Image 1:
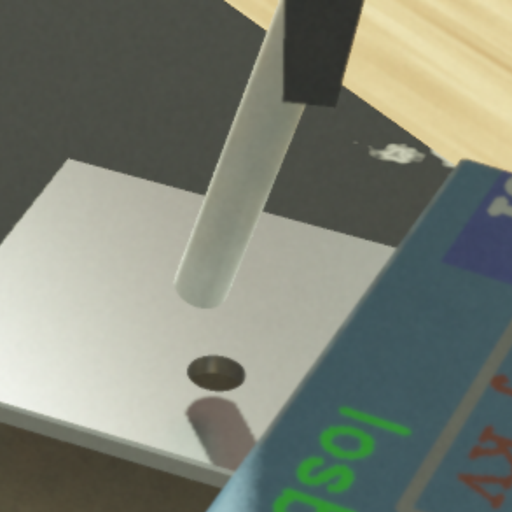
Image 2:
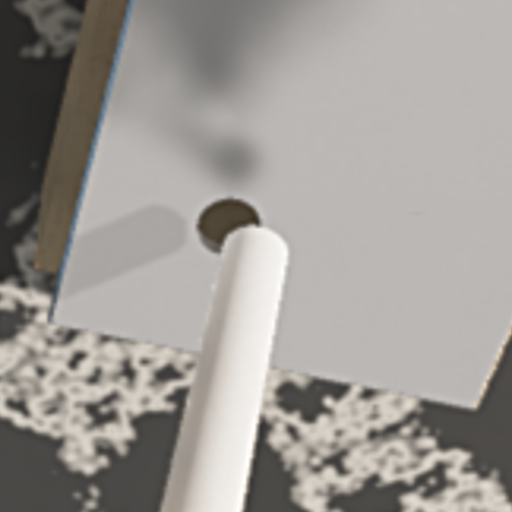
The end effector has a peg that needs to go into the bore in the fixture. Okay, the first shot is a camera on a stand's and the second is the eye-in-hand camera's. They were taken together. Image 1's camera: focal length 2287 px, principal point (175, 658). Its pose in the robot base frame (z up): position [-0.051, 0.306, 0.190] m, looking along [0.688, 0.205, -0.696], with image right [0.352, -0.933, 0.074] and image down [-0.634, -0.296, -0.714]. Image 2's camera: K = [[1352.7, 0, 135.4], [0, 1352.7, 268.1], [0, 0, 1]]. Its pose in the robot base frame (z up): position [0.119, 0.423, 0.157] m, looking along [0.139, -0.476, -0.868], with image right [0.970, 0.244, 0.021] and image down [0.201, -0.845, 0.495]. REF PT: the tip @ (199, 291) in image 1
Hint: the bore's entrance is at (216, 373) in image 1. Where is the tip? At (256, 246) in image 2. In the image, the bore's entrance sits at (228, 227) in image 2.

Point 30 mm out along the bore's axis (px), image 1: (241, 137)
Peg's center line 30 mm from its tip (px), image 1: (275, 96)
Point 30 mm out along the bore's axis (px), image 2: (258, 396)
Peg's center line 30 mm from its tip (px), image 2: (205, 488)
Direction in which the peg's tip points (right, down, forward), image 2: [0.20, -0.65, 0.73]
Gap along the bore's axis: 9.4 mm
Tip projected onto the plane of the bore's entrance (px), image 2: (247, 201)
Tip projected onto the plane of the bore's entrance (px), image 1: (192, 360)

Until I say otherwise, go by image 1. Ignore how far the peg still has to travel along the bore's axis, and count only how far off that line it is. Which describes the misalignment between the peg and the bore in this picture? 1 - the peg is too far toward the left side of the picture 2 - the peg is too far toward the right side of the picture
1

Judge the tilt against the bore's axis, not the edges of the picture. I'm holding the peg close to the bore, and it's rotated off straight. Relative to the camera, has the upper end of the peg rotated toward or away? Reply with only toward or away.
toward

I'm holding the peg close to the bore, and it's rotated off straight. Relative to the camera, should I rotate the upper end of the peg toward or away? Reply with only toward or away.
away

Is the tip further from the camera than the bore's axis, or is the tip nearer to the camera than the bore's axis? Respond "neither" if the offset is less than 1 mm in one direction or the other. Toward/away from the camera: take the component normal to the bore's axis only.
Further

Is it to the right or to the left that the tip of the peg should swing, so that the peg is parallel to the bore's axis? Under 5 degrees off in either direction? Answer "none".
Right

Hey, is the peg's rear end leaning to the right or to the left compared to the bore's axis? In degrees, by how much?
Right, 11 degrees
